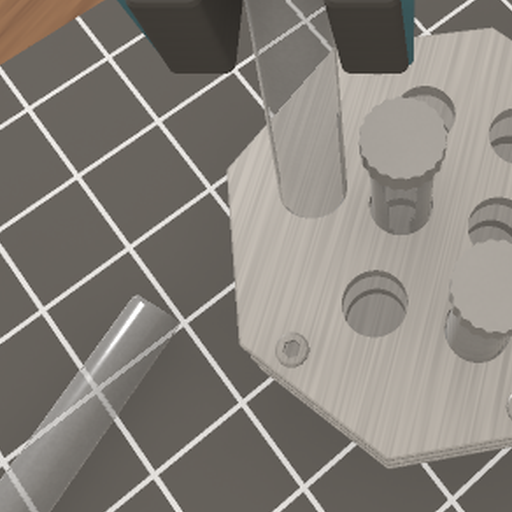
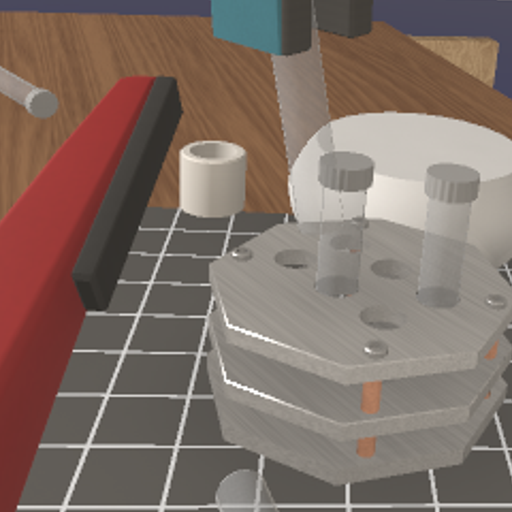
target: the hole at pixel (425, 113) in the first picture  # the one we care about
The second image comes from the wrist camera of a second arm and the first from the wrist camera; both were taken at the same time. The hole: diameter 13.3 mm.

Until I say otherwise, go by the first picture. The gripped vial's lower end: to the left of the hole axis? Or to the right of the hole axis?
left
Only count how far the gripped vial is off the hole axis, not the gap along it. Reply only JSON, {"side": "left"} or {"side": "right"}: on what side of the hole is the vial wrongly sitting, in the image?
{"side": "left"}
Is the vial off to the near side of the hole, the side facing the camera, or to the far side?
near
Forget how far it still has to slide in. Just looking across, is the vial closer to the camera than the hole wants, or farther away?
closer
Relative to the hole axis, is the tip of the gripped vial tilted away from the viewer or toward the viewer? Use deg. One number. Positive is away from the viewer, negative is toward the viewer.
-15
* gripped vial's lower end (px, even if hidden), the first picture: [313, 191]
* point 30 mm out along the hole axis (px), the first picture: [430, 54]
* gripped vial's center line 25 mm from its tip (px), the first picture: [303, 109]
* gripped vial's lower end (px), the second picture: [321, 228]
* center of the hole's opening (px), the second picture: [295, 258]
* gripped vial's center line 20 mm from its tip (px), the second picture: [311, 155]
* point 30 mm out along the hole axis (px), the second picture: [301, 168]
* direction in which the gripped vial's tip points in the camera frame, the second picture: [0.10, 0.97, 0.23]
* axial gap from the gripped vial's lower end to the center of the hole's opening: 25.6 mm
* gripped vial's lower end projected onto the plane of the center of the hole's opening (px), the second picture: [316, 313]
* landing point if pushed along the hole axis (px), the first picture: [322, 229]
